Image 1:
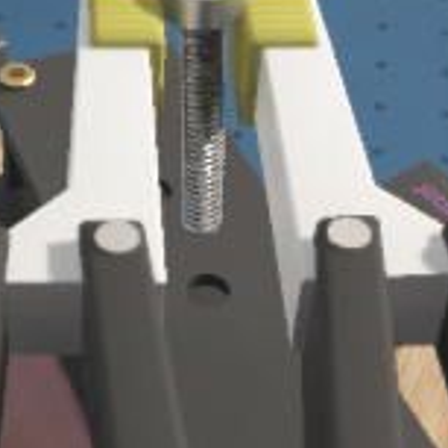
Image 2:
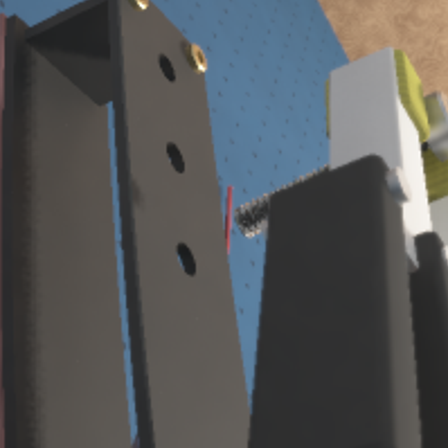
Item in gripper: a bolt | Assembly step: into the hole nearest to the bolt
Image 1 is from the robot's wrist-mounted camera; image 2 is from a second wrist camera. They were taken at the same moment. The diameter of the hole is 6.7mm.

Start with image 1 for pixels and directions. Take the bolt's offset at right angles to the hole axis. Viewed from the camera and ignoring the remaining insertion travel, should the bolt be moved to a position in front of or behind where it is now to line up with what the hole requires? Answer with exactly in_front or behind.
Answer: in_front
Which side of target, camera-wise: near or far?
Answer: Far.
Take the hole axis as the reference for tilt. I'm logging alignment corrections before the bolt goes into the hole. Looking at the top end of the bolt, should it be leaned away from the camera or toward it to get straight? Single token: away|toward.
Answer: toward
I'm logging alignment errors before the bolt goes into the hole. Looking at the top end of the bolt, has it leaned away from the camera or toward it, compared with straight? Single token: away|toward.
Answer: away
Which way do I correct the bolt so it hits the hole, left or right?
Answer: right
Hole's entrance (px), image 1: x=207, y=290
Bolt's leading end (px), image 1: x=202, y=222
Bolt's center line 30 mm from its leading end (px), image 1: x=202, y=52
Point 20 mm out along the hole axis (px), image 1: x=217, y=193
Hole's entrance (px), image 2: x=186, y=259
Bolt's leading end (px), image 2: x=241, y=223
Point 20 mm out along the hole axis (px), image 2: x=283, y=221
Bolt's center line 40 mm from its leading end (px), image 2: x=441, y=124
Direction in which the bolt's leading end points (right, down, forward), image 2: [-0.86, 0.46, 0.21]
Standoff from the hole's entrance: 12 mm
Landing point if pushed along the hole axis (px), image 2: x=183, y=246
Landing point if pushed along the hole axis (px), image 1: x=196, y=280
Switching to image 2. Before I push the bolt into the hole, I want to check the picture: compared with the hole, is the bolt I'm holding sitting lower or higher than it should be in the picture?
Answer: higher
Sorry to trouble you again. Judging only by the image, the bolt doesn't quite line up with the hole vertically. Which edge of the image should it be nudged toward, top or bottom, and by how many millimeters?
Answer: Bottom, 2 mm
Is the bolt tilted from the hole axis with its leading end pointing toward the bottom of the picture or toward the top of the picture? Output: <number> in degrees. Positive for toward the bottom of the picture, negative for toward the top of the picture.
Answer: 4
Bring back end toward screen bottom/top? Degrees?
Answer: Toward screen bottom, 4°
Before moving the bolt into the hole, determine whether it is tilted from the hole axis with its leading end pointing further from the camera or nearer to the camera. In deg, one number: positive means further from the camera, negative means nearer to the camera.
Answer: 0
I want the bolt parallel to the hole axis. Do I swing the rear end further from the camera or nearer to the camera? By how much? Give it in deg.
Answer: 0°
